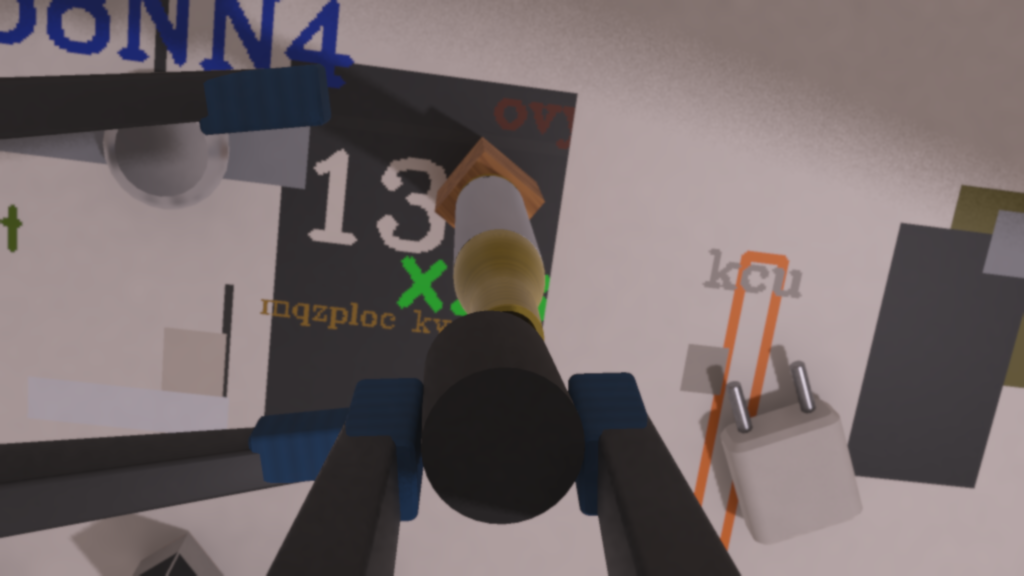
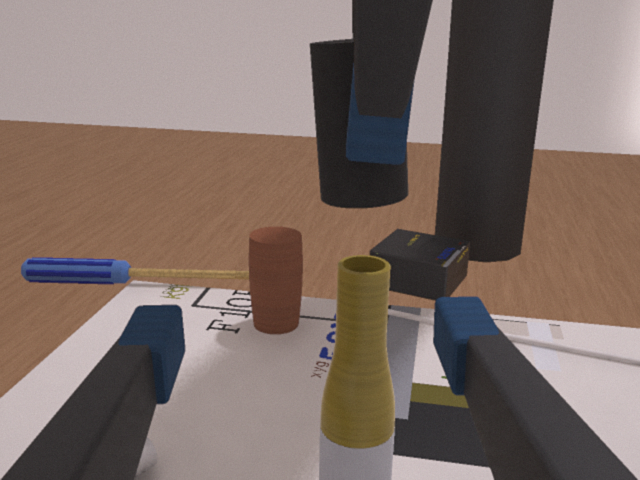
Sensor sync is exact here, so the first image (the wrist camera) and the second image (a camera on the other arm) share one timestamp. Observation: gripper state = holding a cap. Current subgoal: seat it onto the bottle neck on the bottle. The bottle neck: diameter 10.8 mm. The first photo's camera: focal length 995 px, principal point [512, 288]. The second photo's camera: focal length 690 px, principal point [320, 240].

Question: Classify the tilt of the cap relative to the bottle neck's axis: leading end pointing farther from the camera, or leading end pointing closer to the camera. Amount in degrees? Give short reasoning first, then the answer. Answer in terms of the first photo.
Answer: If it were straight, the cap would be seen about 20° from end-on
It's seen about 15° from end-on
Its rear end leans 20 - 15 = 5° closer to the camera, so its leading end points farther from the camera
Answer: farther, 5 degrees
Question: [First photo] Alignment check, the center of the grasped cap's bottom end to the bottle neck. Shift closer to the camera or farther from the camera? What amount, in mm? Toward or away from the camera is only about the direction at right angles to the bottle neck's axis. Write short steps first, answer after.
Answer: The first photo: leading end at [488, 372], bottle neck at [507, 339]
The second photo: leading end at [364, 197], bottle neck at [363, 264]
Let g be the gap along the axis, d the offset away from the first photo's camera, and s the offset to the right in the first photo
s ≈ -3.1 mm
In the first photo it looks 3.9 mm out along the axis: 0.32 g + 0.95 d + 0.03 s = 3.9
In the second photo it looks 12.9 mm out along the axis: 0.93 g + 0.04 d + 0.37 s = 12.9
Solving: g = 15.1 mm, d = -0.9 mm
Answer: farther, 0.9 mm
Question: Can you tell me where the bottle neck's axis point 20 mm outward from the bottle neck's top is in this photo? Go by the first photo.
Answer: [514, 389]
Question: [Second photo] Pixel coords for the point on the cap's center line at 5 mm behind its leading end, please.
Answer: [363, 171]
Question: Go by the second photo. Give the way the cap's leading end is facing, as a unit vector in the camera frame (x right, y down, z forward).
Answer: [0.07, 0.95, 0.31]
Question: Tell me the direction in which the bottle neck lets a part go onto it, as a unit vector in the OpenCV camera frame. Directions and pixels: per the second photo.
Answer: [-0.02, 0.94, 0.34]
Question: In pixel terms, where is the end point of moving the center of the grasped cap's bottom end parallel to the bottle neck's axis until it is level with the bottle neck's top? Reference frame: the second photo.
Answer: [361, 270]
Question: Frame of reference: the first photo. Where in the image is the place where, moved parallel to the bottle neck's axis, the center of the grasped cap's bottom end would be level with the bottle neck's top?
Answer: [485, 336]
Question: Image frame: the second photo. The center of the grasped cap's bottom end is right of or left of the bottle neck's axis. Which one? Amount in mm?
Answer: left, 0.4 mm
